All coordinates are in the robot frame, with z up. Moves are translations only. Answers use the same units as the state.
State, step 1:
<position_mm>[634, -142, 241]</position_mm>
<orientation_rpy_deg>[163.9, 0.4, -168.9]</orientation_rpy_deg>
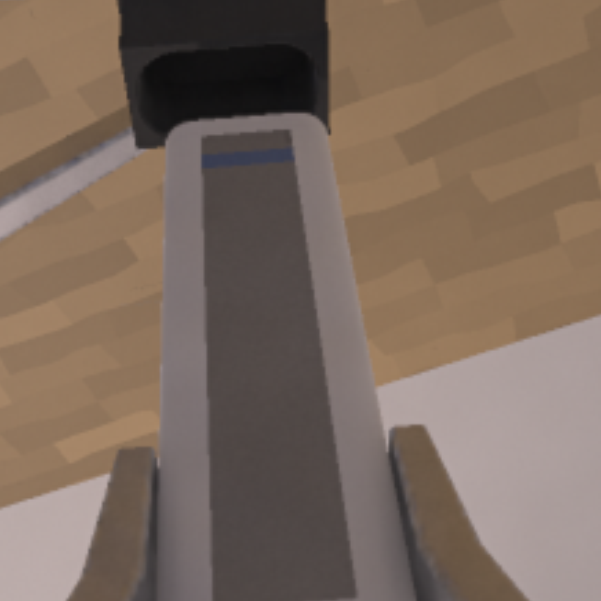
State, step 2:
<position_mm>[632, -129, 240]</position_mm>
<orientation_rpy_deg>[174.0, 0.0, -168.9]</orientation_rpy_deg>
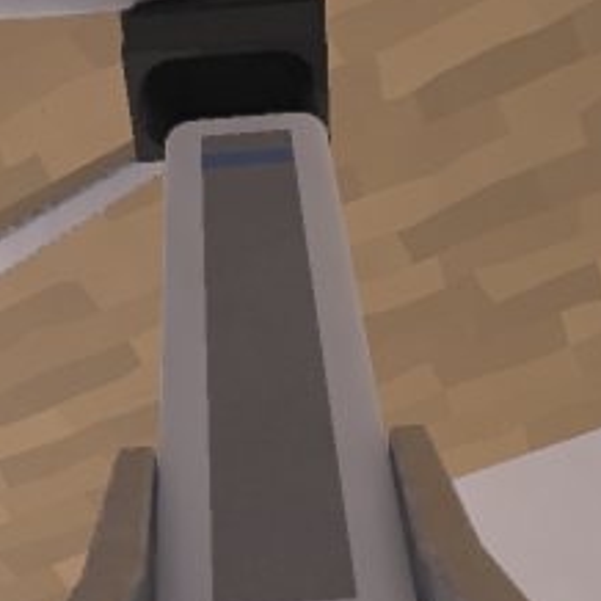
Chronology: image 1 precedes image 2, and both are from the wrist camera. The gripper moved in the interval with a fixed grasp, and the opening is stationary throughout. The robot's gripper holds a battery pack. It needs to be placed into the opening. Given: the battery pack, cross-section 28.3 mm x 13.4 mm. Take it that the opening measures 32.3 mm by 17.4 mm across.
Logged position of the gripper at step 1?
[634, -142, 241]
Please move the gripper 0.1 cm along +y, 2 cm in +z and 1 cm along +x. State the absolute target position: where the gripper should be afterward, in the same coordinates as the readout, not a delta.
[642, -128, 260]
